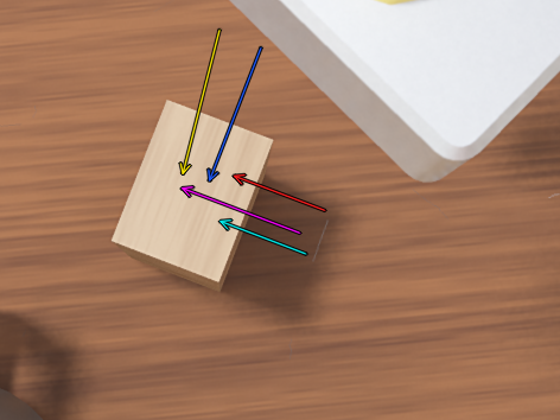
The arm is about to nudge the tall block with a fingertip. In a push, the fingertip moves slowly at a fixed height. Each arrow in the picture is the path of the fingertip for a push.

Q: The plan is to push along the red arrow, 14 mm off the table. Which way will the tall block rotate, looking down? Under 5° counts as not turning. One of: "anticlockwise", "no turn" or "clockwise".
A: anticlockwise

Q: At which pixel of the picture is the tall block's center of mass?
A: [195, 204]

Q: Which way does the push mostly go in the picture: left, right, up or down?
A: left

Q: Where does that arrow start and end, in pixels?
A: From [324, 210] to [234, 176]
